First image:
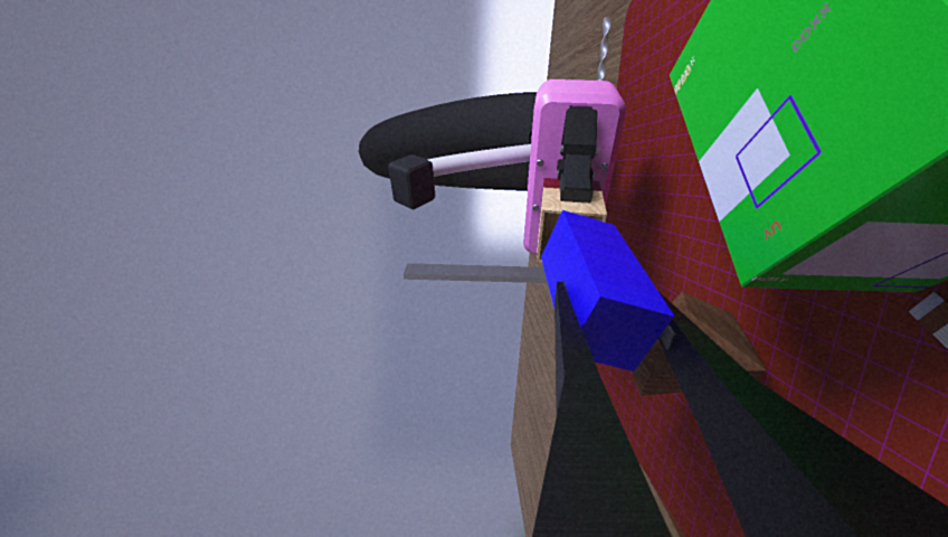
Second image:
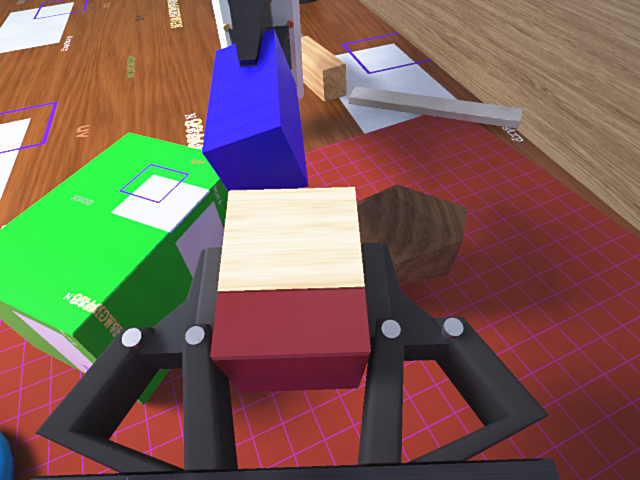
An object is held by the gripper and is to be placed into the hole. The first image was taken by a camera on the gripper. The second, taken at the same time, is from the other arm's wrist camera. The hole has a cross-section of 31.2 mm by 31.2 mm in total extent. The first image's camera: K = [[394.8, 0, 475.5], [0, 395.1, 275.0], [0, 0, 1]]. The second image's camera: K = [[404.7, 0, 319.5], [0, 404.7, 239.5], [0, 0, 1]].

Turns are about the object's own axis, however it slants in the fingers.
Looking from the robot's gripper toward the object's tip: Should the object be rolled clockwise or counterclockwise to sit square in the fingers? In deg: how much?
17° counterclockwise

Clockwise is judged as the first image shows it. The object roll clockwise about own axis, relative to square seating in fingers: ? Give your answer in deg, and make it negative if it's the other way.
+17
